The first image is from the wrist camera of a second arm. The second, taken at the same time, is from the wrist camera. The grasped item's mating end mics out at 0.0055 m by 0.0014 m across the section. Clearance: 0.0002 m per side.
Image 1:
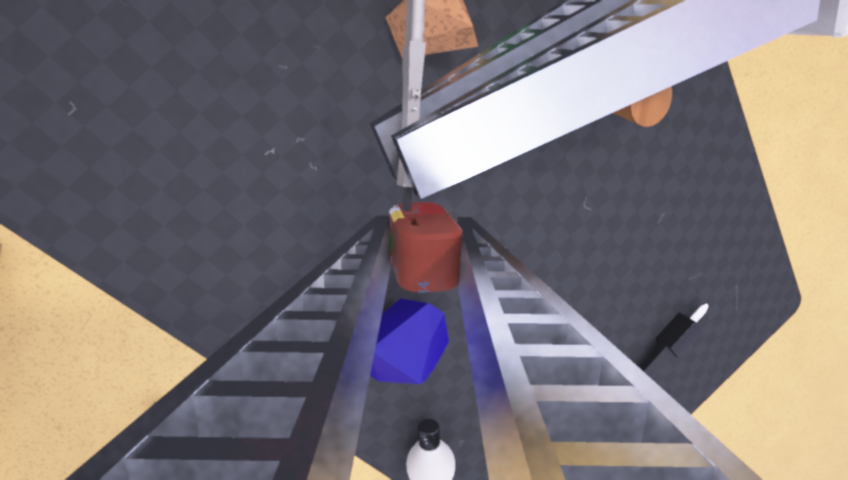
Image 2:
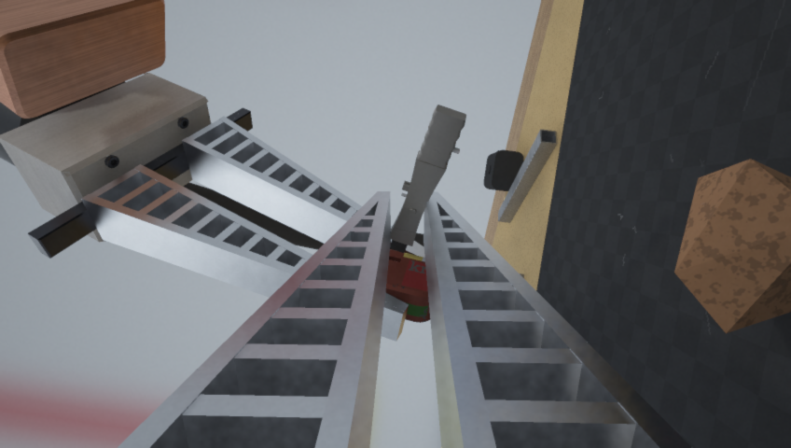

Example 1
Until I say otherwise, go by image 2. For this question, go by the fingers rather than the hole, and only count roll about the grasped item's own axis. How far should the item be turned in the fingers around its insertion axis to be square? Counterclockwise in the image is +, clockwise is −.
12°

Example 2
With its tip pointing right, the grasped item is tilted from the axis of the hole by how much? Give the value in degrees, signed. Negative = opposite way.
-10

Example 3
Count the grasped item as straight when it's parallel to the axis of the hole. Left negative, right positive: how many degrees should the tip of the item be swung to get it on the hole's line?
10°

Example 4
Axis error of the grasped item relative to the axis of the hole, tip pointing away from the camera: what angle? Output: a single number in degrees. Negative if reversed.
6

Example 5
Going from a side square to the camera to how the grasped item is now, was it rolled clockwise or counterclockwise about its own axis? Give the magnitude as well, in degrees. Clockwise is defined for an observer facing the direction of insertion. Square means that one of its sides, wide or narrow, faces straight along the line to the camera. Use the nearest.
Counterclockwise, 4°

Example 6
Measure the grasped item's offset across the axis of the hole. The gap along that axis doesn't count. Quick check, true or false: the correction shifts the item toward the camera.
True

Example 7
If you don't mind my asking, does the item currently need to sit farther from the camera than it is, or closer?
closer
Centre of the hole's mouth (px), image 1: (413, 221)
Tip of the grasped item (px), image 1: (406, 210)
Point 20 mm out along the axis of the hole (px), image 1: (415, 148)
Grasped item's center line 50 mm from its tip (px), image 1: (415, 14)
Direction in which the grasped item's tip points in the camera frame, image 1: [-0.05, 0.98, 0.17]
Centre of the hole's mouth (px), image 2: (392, 258)
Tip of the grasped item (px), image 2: (396, 249)
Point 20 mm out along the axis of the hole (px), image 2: (395, 216)
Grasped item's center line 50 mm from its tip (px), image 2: (440, 138)
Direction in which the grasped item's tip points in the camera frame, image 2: [-0.22, 0.62, 0.76]
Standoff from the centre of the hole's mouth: 3.0 mm
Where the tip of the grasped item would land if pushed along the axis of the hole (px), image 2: (396, 255)
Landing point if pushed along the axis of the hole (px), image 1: (406, 220)

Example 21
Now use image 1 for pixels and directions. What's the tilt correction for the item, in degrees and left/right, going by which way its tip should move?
2° right

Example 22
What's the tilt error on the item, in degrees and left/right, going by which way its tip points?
2° left

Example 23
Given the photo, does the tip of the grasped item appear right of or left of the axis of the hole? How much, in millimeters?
Left, 2.0 mm

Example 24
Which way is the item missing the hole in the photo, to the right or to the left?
It's missing it to the left.
